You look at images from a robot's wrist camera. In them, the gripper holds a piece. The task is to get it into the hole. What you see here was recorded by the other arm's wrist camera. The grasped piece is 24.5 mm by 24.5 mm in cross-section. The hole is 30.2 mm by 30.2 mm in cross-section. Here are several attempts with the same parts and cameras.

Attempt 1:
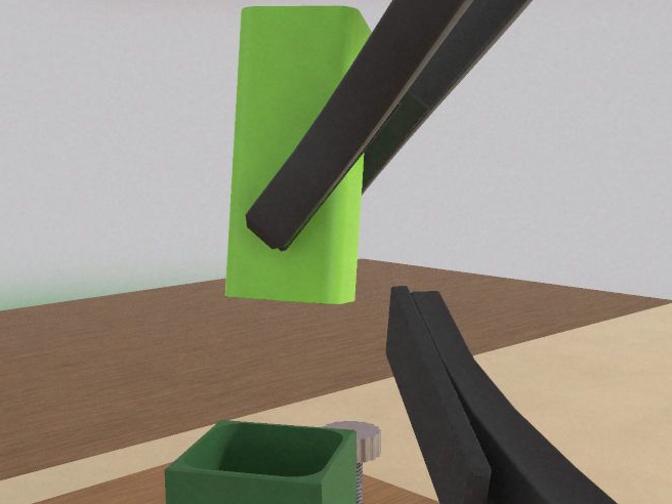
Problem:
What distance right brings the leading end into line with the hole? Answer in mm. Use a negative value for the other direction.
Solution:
-6.3
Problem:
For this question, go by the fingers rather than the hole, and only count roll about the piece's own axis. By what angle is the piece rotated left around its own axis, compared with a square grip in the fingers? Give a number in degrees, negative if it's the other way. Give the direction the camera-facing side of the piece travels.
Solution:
-5
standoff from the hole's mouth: 31.5 mm

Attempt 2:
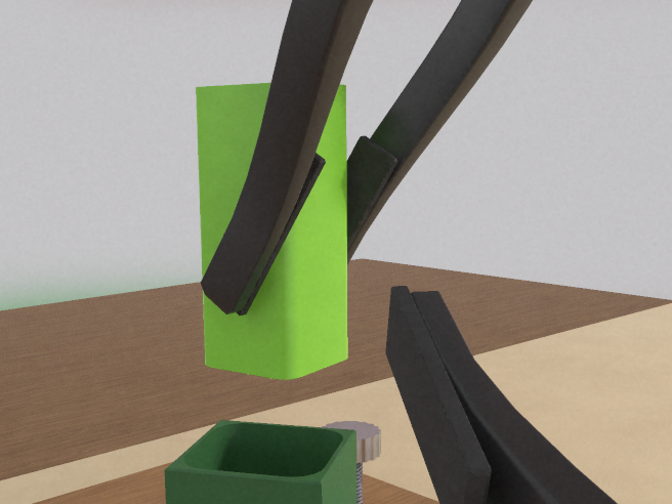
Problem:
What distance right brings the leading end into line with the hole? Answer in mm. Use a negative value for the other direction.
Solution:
-2.9
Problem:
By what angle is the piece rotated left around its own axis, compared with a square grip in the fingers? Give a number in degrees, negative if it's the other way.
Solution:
0
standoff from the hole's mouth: 17.4 mm

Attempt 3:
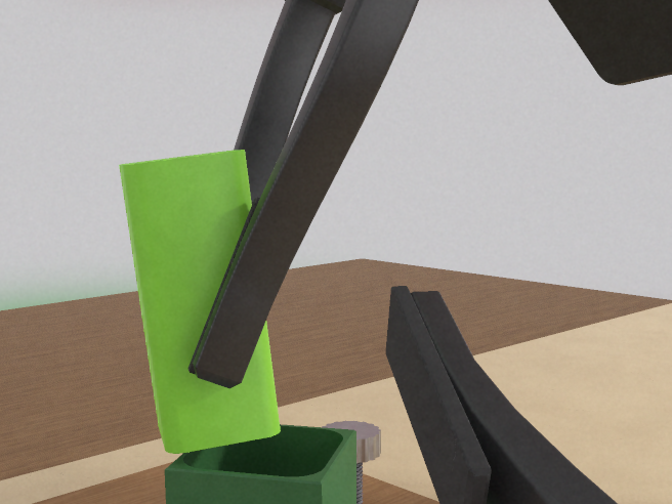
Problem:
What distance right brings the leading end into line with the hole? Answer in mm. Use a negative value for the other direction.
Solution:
10.3
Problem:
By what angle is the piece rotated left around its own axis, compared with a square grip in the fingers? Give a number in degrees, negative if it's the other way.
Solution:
3
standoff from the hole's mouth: 3.6 mm

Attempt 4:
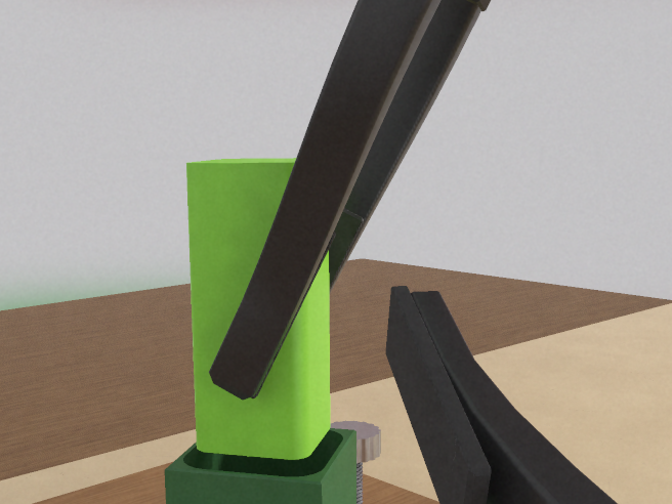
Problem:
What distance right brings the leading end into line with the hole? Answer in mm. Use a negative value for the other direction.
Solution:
0.0
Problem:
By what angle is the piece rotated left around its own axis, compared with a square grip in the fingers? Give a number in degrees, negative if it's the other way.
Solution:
0
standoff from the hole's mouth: 2.5 mm

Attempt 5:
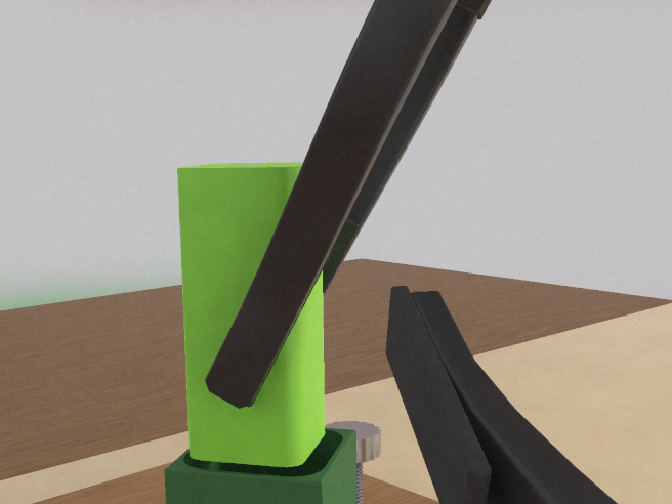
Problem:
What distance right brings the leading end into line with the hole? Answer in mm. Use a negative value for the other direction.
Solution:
1.3
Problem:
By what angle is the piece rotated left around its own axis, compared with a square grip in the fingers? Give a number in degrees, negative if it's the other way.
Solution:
3
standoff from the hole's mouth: 1.6 mm

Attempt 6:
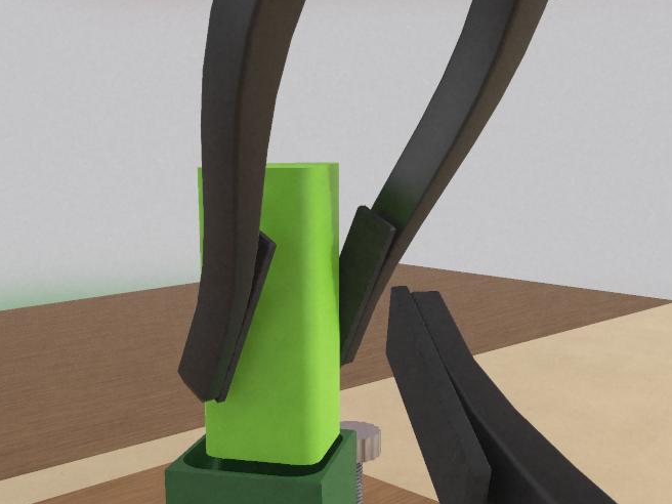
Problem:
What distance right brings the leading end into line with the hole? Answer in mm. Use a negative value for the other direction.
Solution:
-2.0
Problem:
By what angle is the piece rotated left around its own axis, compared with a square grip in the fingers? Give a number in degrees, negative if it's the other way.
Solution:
-31
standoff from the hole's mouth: 1.5 mm

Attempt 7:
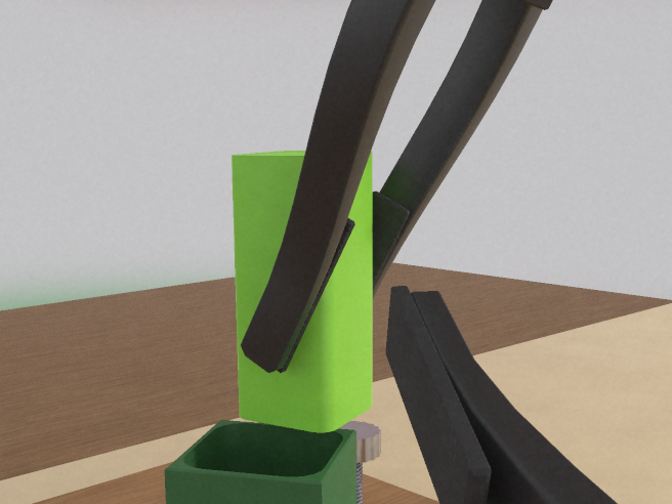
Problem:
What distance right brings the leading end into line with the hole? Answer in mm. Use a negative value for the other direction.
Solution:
-9.3
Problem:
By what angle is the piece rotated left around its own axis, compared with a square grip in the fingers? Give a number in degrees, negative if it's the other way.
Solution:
0
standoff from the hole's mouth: 3.4 mm

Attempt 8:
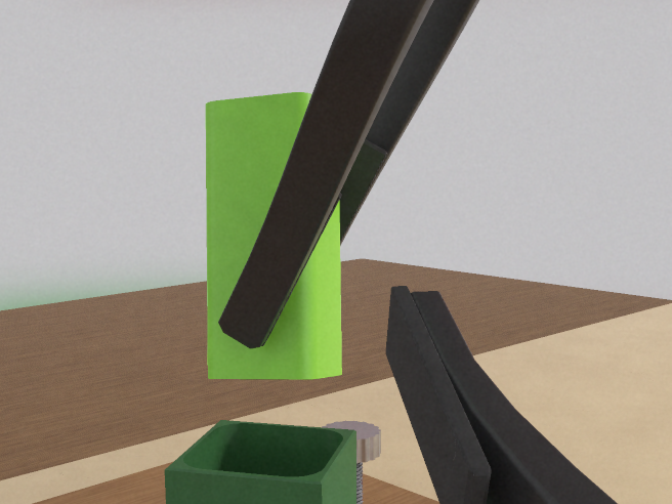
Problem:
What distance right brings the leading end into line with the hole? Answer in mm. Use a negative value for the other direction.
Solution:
-2.7
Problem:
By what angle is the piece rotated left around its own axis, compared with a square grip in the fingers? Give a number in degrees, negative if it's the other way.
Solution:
-2
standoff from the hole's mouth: 14.3 mm
